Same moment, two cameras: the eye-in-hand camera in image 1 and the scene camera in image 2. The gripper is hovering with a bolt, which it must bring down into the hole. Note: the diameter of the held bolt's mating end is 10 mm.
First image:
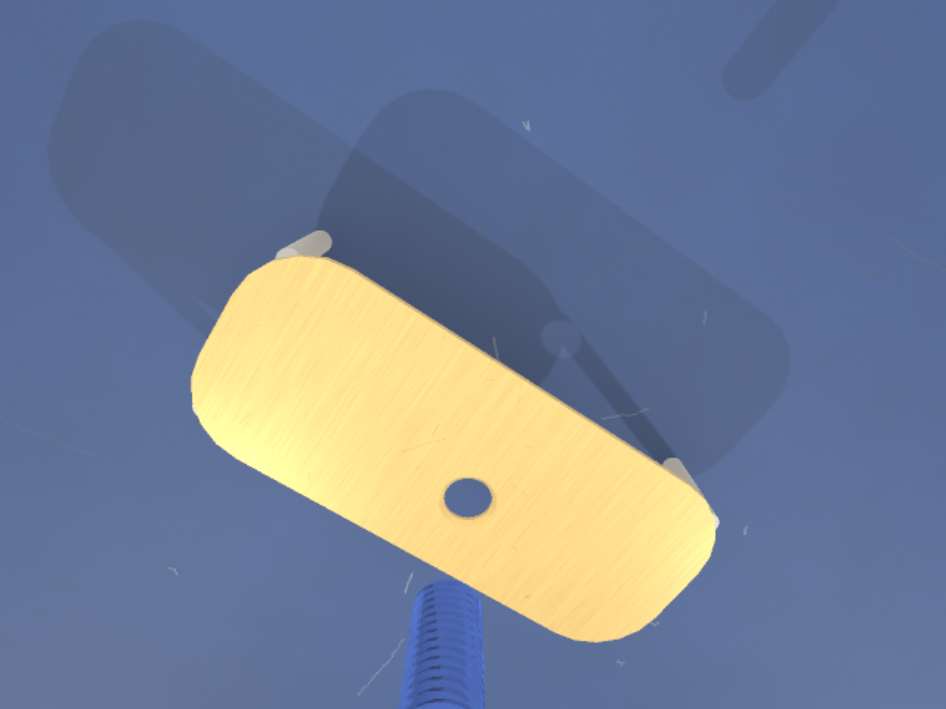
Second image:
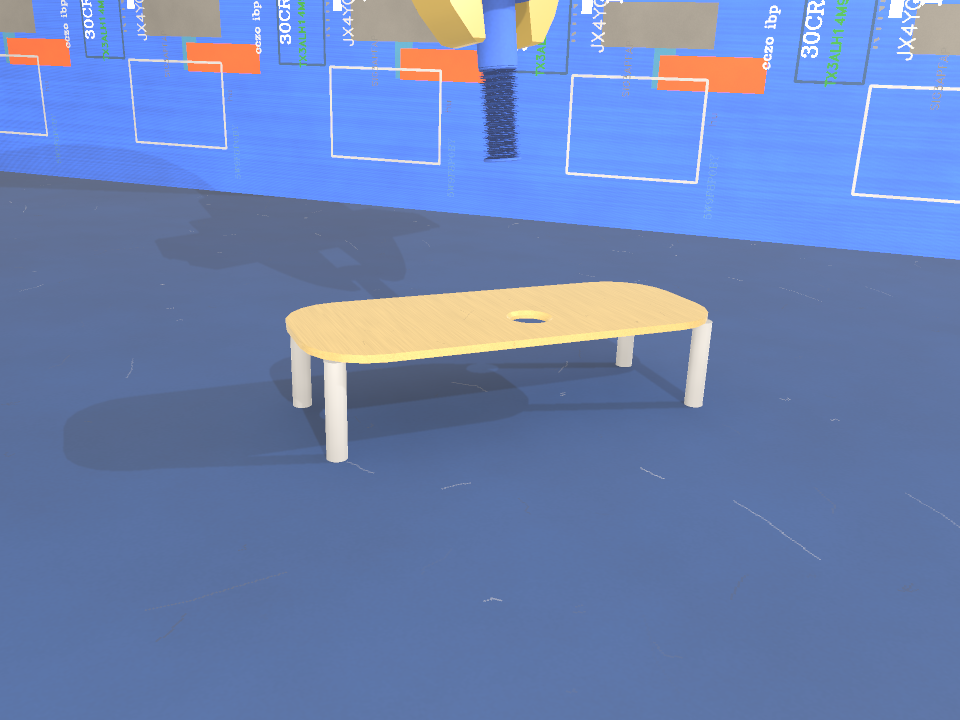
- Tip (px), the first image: (447, 607)
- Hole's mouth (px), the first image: (467, 502)
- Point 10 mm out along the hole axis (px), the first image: (467, 531)
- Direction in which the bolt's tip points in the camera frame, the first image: [-0.01, -0.23, 0.97]
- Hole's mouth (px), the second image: (529, 316)
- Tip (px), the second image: (502, 161)
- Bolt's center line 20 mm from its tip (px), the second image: (498, 77)
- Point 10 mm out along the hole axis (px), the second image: (531, 279)
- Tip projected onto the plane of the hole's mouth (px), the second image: (496, 313)
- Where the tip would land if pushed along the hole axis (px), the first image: (455, 466)
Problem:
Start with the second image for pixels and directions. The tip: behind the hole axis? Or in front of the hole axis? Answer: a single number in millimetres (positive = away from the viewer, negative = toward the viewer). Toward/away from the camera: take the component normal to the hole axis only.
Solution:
+2
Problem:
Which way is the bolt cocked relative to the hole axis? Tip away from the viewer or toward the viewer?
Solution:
Toward
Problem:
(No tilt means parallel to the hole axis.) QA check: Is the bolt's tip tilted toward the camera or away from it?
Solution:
The tip is tilted 3° toward the camera.
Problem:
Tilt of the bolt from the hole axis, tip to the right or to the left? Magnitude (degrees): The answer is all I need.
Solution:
Right, 5 deg
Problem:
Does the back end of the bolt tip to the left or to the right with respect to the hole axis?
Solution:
Left
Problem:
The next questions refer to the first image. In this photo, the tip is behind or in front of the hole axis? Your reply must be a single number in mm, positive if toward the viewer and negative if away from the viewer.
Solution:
+8
